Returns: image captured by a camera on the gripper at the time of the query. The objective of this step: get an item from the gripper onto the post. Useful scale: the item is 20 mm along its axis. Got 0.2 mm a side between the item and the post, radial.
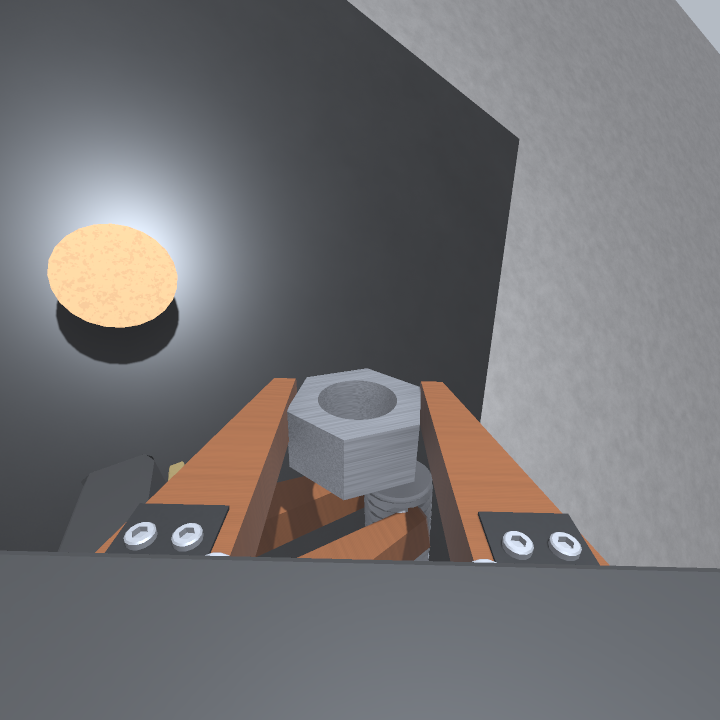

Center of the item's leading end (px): [356, 452]
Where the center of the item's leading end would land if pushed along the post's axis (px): [357, 477]
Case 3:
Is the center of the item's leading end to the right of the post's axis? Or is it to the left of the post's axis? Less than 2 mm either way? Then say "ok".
Left
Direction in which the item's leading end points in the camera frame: [-0.02, 0.91, 0.41]
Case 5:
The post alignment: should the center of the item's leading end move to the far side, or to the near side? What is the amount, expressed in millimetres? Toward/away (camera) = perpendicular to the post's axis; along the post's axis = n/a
1.1 mm to the far side
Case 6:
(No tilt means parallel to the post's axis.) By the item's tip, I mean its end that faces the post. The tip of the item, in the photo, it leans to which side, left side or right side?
left
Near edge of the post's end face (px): [400, 497]
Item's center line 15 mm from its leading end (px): [357, 413]
